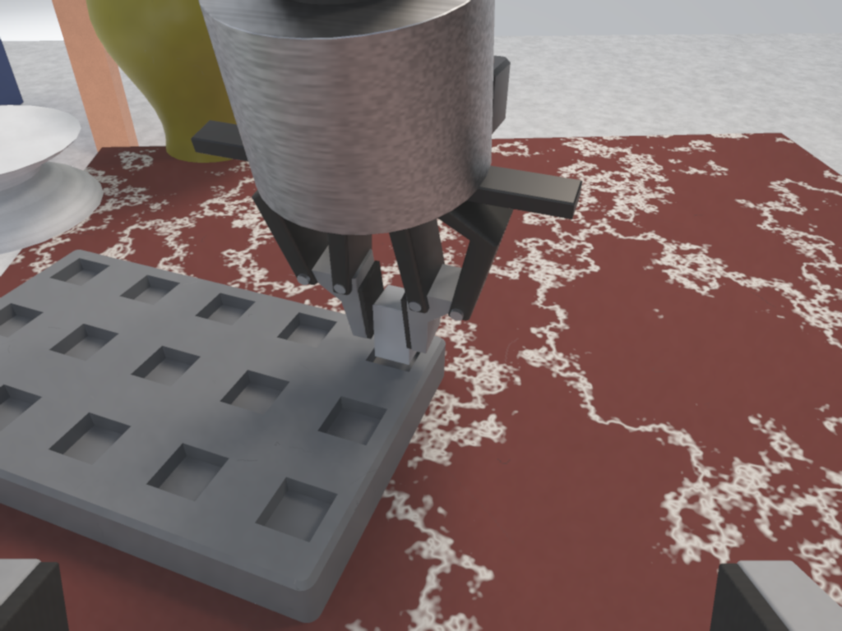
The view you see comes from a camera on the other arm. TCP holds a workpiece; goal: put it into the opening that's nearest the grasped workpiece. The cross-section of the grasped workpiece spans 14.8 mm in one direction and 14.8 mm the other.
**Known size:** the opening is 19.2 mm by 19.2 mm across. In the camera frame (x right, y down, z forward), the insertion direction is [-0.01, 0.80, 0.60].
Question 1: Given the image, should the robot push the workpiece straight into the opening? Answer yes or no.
Yes. It's lined up and straight, so push it straight in.

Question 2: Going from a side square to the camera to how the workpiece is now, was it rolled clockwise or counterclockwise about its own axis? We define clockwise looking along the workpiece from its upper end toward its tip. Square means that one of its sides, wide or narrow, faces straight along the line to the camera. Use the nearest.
Clockwise

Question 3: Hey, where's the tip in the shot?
(398, 350)

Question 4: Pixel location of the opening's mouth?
(396, 351)

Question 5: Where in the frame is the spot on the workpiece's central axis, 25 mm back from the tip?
(398, 301)

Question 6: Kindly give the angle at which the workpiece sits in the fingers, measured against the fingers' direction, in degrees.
12°

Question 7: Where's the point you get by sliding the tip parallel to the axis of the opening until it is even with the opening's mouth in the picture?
(398, 352)

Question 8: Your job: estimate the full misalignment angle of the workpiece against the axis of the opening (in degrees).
0°
